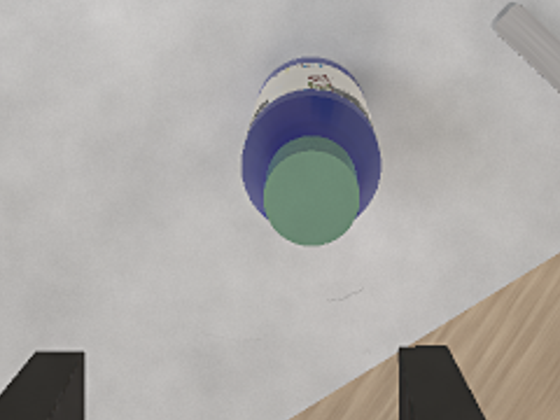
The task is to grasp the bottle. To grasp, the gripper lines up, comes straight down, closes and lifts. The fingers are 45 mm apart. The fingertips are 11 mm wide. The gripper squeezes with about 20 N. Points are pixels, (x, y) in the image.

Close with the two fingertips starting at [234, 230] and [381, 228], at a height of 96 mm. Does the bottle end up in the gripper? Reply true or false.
false
